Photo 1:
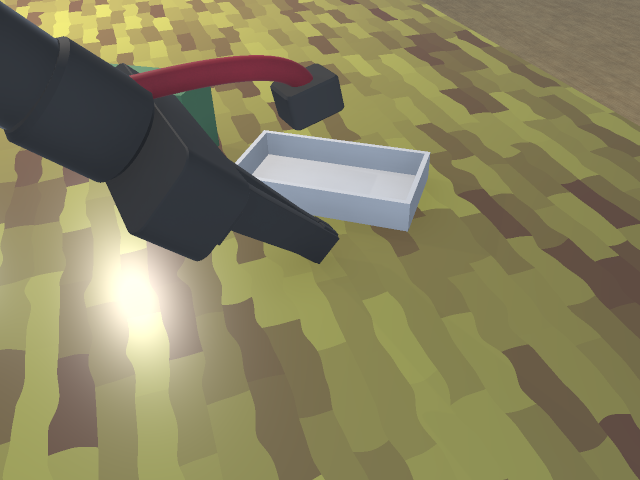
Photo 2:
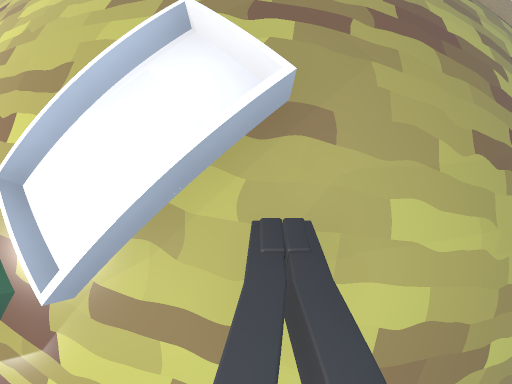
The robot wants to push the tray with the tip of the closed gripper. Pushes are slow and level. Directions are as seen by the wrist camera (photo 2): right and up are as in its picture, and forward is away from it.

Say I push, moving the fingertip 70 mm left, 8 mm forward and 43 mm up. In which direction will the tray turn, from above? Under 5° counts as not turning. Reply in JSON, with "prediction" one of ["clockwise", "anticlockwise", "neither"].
{"prediction": "neither"}

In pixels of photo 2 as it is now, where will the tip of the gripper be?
[122, 140]

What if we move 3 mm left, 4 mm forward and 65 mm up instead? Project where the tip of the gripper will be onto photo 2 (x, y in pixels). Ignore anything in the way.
[270, 82]

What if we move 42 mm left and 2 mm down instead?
[171, 246]
